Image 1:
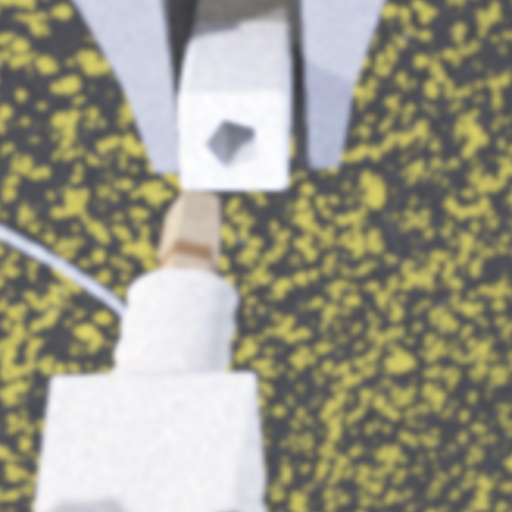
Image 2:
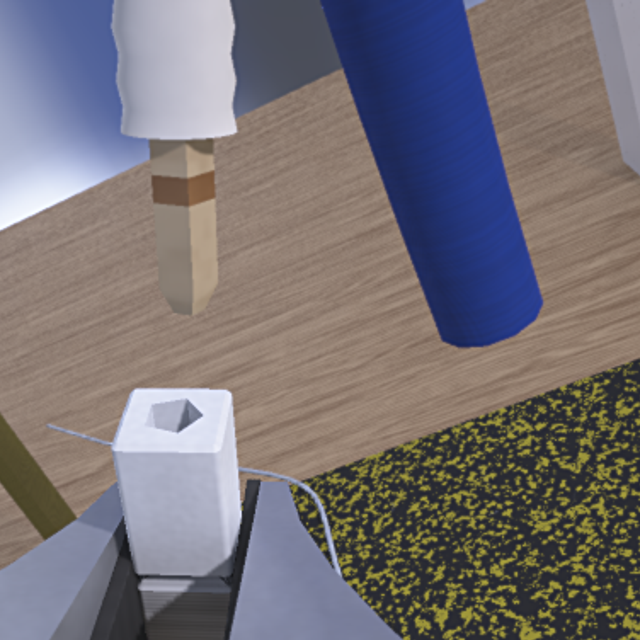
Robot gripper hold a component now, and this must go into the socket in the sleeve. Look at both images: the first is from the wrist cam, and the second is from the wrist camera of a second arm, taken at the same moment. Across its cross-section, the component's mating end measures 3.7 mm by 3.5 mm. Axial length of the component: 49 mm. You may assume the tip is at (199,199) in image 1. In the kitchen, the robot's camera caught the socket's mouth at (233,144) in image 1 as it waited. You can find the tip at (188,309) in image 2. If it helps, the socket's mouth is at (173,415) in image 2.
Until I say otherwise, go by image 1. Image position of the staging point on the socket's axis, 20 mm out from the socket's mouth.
(216,285)

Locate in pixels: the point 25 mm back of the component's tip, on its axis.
(157,451)

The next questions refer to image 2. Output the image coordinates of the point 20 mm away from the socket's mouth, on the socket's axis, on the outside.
(134,123)

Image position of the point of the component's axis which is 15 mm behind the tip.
(174,55)

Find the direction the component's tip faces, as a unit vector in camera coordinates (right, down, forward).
[0.00, 0.86, 0.51]

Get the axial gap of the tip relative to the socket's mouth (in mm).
8.2 mm

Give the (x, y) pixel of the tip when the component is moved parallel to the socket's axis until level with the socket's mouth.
(199,413)

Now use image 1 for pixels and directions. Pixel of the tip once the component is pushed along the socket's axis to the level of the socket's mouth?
(207,147)

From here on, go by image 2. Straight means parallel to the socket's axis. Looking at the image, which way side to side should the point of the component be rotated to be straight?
Right

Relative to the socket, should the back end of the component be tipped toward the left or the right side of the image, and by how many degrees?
Toward the left side, 3 degrees

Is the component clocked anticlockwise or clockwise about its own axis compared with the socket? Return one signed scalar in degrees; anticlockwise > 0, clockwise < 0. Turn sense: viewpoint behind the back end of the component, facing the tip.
3

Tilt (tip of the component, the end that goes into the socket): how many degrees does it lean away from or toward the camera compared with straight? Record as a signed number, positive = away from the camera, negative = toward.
-6°

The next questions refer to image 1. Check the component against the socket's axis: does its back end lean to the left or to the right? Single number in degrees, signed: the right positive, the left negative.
-1

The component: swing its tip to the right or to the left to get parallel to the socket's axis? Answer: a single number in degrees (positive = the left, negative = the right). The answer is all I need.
1
